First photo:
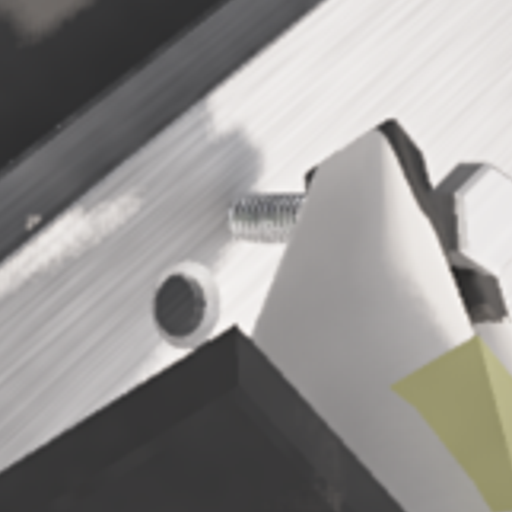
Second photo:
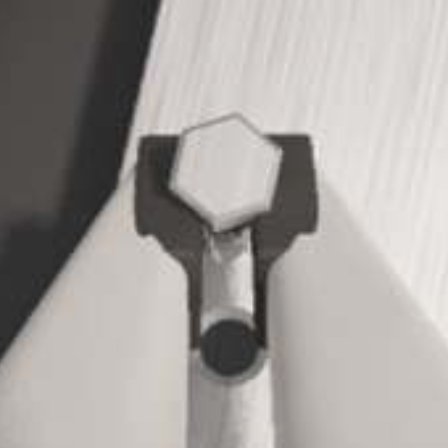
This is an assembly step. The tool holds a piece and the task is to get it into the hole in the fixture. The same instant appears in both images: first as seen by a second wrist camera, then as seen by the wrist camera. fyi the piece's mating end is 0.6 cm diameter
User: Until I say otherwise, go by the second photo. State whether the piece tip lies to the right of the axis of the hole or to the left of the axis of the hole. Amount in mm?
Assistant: left, 0.3 mm

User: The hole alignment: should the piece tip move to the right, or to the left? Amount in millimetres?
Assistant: right, 0.3 mm

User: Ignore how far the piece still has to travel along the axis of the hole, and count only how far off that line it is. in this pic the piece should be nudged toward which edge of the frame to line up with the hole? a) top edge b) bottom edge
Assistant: b
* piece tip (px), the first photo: (246, 218)
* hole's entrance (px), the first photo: (186, 305)
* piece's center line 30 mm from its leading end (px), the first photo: (428, 218)
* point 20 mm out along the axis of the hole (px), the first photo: (301, 313)
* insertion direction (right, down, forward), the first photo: [-0.60, 0.13, 0.79]
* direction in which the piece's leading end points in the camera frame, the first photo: [-0.60, 0.13, 0.79]
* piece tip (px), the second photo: (226, 240)
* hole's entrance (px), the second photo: (229, 346)
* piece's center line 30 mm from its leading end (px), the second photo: (225, 188)
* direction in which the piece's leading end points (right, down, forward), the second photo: [0.01, 0.18, 0.98]
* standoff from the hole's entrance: 0.2 mm
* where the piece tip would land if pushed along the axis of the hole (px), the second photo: (226, 241)
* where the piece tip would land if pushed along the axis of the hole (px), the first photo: (245, 218)
